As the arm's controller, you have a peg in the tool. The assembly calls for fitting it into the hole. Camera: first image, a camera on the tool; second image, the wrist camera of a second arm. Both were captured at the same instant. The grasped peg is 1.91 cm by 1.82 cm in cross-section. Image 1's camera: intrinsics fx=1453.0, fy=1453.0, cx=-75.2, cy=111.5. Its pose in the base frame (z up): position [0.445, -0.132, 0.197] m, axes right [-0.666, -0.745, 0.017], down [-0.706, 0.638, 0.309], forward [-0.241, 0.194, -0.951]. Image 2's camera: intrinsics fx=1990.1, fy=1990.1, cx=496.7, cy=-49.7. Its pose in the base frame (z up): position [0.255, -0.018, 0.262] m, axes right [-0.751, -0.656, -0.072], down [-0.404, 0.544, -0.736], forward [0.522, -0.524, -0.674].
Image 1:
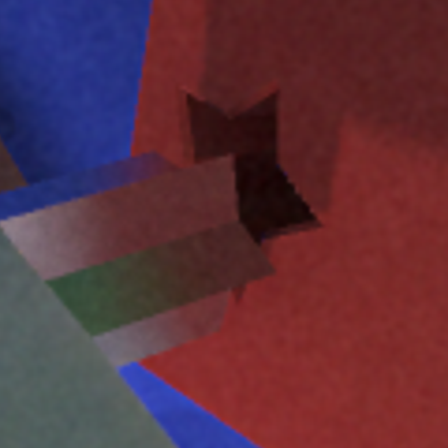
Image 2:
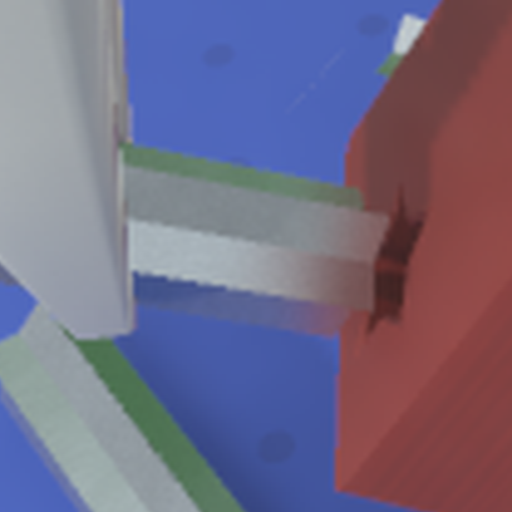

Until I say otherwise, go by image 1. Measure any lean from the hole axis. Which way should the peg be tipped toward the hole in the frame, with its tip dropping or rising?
dropping
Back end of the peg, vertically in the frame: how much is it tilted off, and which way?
6°, down
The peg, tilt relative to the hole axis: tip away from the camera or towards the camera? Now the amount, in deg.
3° towards
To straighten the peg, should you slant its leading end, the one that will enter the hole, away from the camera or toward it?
away
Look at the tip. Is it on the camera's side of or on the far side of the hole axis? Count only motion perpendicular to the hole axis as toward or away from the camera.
camera's side
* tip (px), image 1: [204, 232]
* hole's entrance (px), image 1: [230, 180]
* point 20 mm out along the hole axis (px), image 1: [75, 204]
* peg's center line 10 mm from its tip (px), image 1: [125, 258]
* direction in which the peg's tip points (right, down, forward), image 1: [0.85, -0.20, 0.48]
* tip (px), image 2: [356, 263]
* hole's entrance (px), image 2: [387, 267]
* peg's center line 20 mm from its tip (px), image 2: [208, 236]
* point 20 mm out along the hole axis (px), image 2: [244, 226]
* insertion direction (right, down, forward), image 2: [0.89, 0.31, 0.33]
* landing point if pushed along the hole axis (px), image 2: [398, 275]
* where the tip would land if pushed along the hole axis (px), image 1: [247, 225]
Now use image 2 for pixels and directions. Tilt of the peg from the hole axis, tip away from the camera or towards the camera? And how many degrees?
4° away
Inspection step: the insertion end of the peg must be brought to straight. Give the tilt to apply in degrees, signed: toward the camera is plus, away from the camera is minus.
4°
